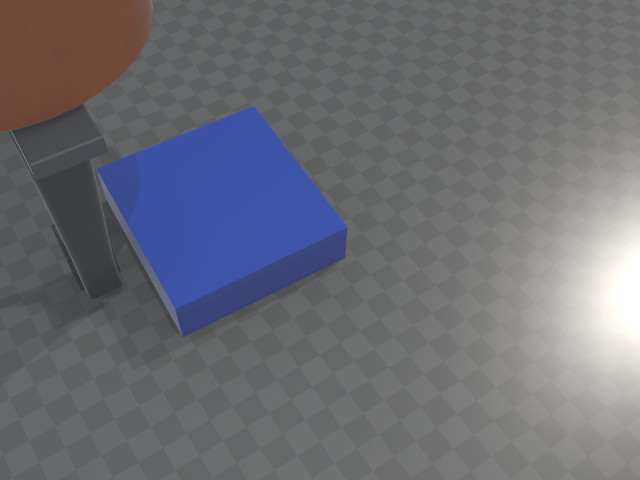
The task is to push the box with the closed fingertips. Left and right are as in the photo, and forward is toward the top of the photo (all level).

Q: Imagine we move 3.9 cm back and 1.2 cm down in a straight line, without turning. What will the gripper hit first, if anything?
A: The table
